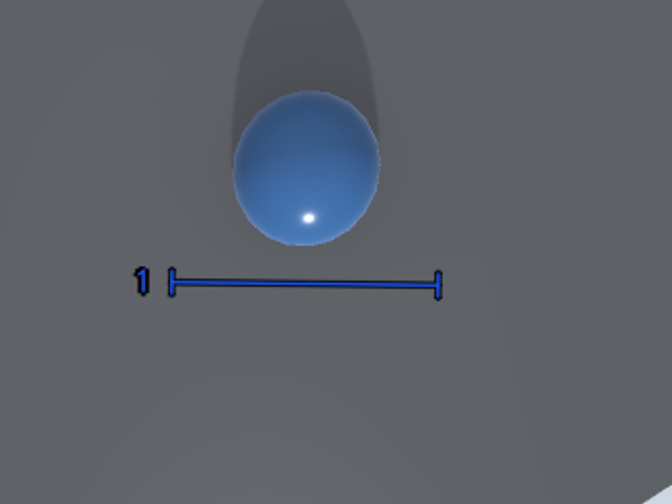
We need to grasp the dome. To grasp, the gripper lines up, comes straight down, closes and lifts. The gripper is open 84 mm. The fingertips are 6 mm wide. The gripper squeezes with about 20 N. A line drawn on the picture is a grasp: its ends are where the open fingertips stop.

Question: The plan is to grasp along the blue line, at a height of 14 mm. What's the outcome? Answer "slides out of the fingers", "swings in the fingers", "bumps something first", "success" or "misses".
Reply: misses
